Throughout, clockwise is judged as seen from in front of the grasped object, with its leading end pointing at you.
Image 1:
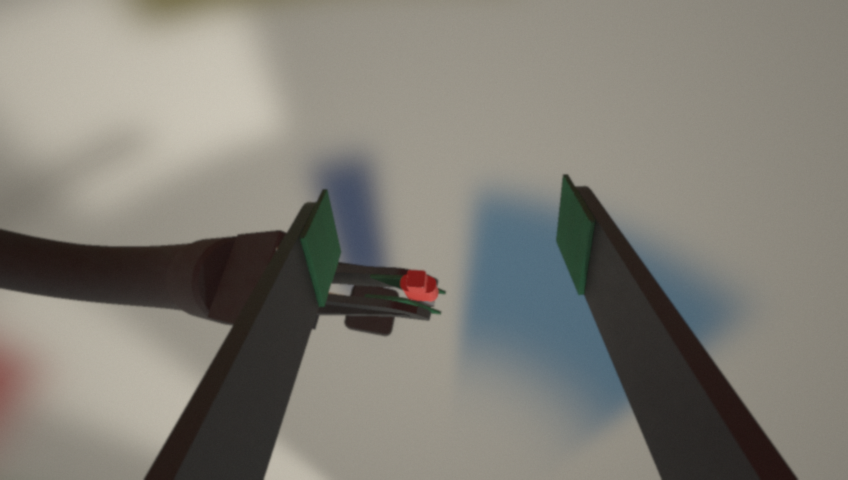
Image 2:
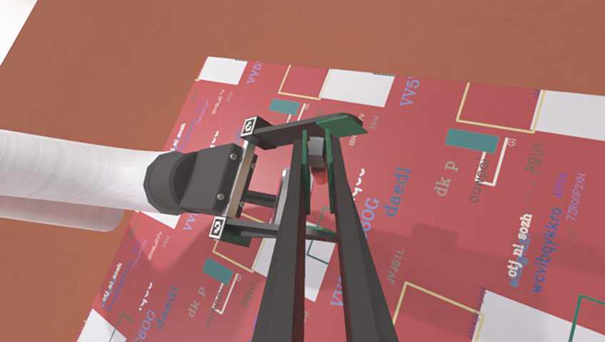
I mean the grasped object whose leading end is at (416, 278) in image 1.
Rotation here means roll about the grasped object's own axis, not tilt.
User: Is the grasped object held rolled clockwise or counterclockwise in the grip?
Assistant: counterclockwise
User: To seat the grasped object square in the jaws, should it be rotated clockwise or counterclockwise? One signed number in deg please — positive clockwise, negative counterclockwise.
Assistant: 8
